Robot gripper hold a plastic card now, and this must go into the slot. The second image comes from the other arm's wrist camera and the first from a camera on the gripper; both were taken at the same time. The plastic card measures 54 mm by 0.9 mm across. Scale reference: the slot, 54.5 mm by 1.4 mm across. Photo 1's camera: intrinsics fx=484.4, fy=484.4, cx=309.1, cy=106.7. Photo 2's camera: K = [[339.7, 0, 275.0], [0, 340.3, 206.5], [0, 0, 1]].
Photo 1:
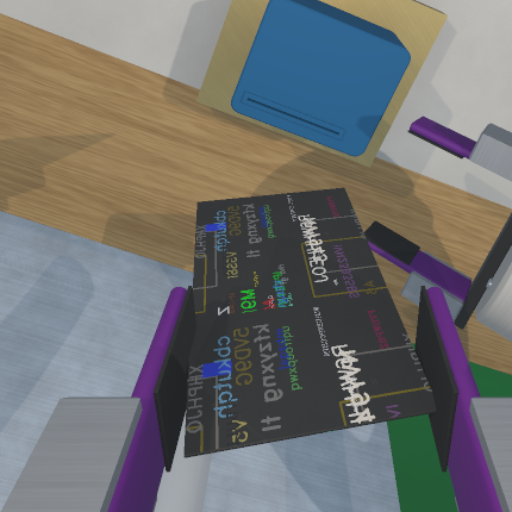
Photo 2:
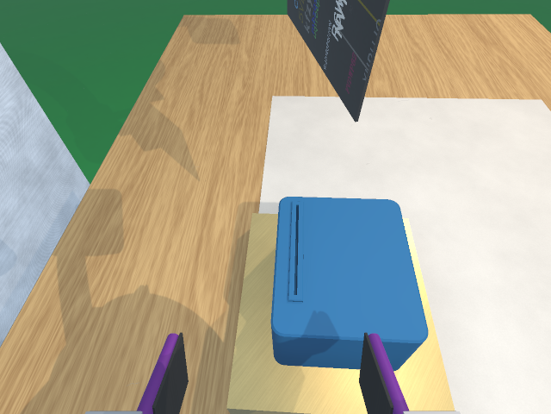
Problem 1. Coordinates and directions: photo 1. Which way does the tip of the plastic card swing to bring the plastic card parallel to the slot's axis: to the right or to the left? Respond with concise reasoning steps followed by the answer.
Tip at (272, 195)
50 mm back along its center line: (292, 300)
If it were straight, that would be at (259, 292)
The difference has a component of 33.7 px to the right
At about 3.68 px/mm, that's 33.7 / 3.68 = 9.2 mm
Its tail end leans asin(9.2 / 50) = 11° that way, so its tip points to the left
Final answer: Right
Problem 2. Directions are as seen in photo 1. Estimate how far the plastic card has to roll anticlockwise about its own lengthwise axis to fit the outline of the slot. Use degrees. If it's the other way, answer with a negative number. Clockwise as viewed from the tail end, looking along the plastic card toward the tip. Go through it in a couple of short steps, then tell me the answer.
Across its tip, its midline runs from (201, 202) to (340, 188)
Matched to the slot, that would run from (204, 178) to (334, 210)
So it's rolled about 23° anticlockwise
Final answer: -23
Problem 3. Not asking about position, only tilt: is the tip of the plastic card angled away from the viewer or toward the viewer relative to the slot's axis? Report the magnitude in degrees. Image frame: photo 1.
Toward, 3°
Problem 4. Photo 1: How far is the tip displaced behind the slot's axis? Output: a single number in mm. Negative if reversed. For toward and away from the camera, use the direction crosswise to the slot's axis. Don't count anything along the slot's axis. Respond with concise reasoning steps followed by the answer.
Photo 1: tip at (272, 195), slot at (293, 116)
Photo 2: tip at (318, 61), slot at (296, 245)
Let g be the gap along the axis, d the offset away from photo 1's camera, and s the offset to the right in photo 1
s ≈ -5.6 mm
In photo 1 it looks 29.3 mm out along the axis: 0.37 g + 0.93 d + 0.03 s = 29.3
In photo 2 it looks 57.5 mm out along the axis: 0.55 g - 0.25 d - 0.8 s = 57.5
Solving: g = 93.8 mm, d = -5.6 mm
Final answer: -5.6
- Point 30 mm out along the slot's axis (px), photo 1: (292, 139)
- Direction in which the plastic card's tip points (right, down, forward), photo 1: [-0.18, -0.41, 0.89]
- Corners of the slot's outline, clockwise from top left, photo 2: (296, 205), (298, 206), (297, 293), (294, 292)
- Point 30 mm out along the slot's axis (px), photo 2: (298, 207)
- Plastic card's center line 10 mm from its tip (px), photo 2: (321, 31)
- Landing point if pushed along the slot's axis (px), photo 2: (304, 234)
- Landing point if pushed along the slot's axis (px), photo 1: (284, 105)
